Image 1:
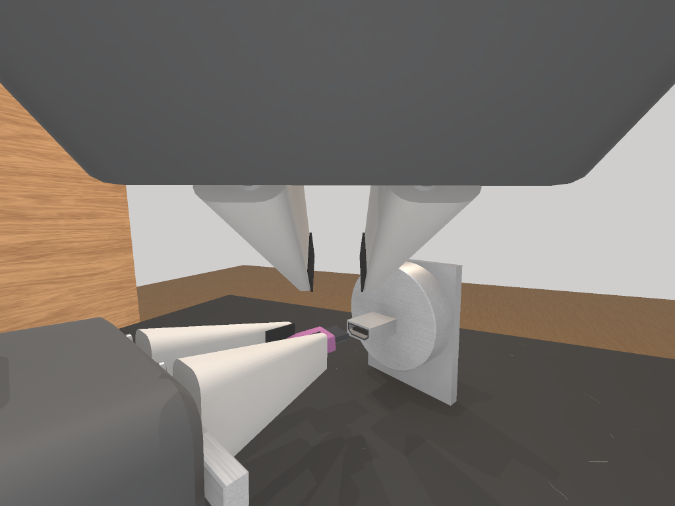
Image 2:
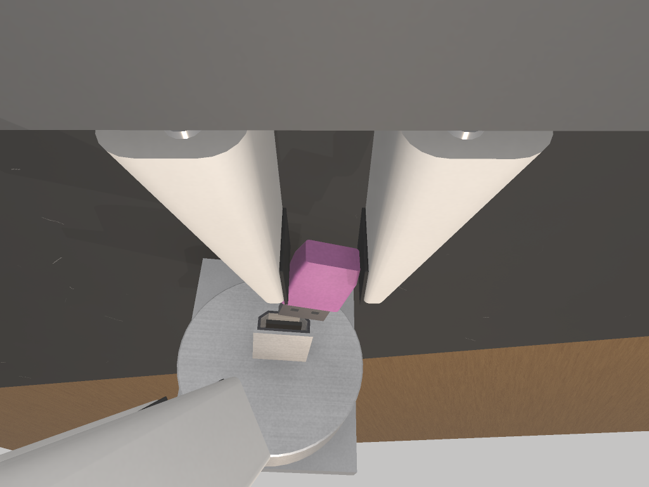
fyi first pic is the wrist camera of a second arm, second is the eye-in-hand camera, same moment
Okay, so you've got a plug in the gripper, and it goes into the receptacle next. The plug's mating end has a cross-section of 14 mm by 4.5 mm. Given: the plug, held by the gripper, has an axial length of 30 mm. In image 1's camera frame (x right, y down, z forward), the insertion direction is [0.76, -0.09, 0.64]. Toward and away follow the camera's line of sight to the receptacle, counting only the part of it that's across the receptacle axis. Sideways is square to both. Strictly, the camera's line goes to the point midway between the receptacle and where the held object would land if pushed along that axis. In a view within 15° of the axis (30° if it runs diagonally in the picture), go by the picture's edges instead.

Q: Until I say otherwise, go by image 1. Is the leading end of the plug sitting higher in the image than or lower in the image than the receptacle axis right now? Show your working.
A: Tip at (342, 333), receptacle at (358, 331)
Gap along the axis ≈ 7.6 mm
Pushed straight in, it lands at (352, 329)
Its miss has a component of 3.9 px toward the top of the picture
Scale that way ≈ 1.85 px/mm
Offset = 3.9 / 1.85 = 2.1 mm
So: higher

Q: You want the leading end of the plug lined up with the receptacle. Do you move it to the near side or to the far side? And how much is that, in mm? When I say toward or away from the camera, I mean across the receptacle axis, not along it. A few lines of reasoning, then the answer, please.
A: Image 1: tip at (342, 333), receptacle at (358, 331)
Image 2: tip at (301, 311), receptacle at (284, 321)
Let g be the gap along the axis, d the offset away from image 1's camera, and s the offset downward in image 1
s ≈ -2.1 mm
In image 1 it looks 8.3 mm out along the axis: 0.76 g + 0.65 d + 0.01 s = 8.3
In image 2 it looks 4.5 mm across the axis (right is positive): 0.84 d - 0.55 s = 4.5
Solving: g = 7.5 mm, d = 4.0 mm
So: 4.0 mm to the near side

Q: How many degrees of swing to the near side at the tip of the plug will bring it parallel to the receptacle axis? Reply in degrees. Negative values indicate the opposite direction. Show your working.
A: Tip at (342, 333)
10 mm back along its center line: (326, 338)
If it were straight, that would be at (328, 338)
The difference has a component of 2.1 px to the far side
At about 1.09 px/mm, that's 2.1 / 1.09 = 1.9 mm
Its back end leans asin(1.9 / 10) = 11° that way, so its tip points to the near side
So: -11

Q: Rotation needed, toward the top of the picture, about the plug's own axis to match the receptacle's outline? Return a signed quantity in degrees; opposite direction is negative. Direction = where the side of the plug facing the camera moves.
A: -1

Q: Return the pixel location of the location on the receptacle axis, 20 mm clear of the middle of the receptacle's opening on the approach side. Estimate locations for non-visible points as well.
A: (330, 341)

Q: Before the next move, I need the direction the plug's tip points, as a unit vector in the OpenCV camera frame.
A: [0.86, -0.15, 0.48]

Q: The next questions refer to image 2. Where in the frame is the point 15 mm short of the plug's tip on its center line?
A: (315, 285)

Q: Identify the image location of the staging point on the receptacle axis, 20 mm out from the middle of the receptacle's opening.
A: (288, 291)

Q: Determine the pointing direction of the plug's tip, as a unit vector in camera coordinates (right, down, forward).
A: [-0.31, 0.58, 0.75]

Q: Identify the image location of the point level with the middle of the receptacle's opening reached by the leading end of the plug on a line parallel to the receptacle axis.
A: (298, 322)
